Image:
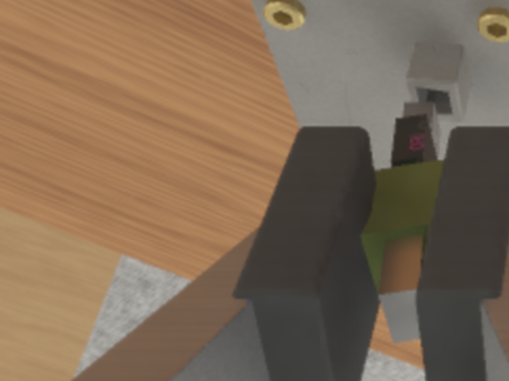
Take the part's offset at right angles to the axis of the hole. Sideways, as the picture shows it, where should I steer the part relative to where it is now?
Further right
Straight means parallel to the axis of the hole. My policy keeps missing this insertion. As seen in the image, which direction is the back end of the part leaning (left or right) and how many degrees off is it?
Right, 5 degrees
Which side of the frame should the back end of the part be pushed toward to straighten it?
Left
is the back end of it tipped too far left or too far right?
right
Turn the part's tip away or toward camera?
toward
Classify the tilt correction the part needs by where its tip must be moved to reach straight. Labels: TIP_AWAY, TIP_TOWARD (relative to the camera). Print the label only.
TIP_TOWARD
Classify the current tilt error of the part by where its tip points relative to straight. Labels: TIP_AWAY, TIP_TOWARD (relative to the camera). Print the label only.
TIP_AWAY
